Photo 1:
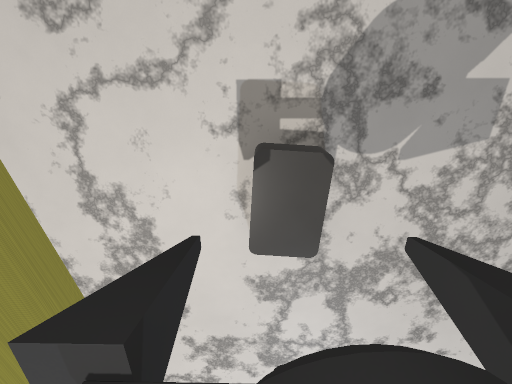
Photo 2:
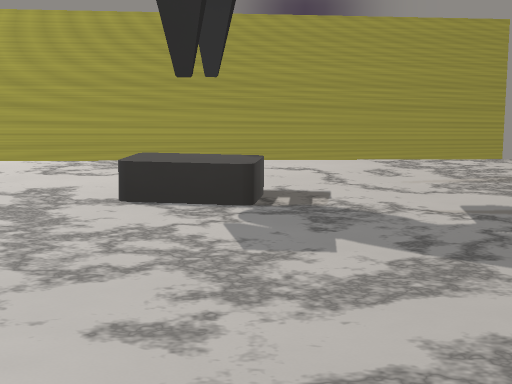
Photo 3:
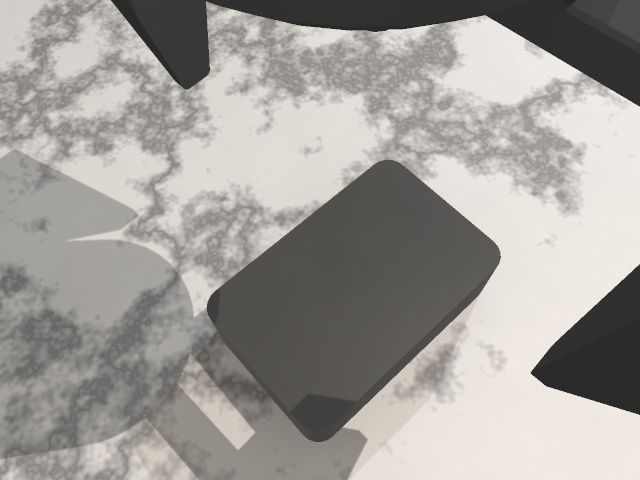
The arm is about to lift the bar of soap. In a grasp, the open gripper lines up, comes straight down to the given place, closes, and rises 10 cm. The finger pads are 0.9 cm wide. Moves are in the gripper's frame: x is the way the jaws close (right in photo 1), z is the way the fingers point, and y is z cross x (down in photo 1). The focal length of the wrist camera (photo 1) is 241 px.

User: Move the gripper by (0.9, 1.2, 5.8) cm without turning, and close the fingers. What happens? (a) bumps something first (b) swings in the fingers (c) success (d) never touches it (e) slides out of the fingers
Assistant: c

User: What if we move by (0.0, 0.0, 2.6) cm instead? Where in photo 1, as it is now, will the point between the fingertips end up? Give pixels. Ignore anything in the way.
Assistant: (295, 219)

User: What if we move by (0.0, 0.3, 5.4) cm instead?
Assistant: (290, 205)

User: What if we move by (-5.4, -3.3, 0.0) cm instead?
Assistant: (195, 183)

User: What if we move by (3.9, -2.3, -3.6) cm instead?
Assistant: (434, 244)

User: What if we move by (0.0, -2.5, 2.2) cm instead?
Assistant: (299, 182)

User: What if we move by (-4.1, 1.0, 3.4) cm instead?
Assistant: (232, 226)

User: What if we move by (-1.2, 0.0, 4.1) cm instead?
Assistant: (275, 208)
